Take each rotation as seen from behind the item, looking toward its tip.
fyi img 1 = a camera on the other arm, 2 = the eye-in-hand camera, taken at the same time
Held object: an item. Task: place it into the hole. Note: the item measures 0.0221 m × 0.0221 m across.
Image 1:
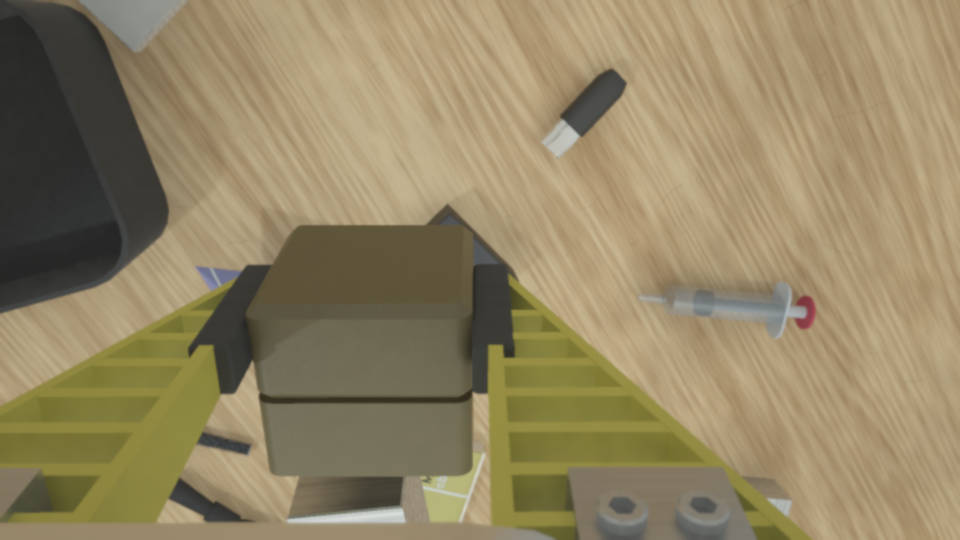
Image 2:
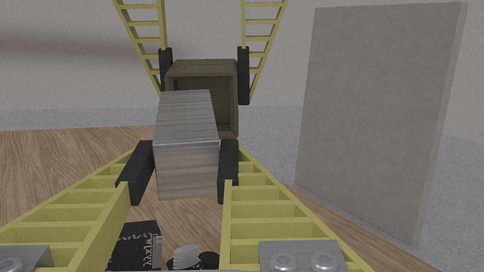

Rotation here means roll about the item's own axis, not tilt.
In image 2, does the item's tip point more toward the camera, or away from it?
away
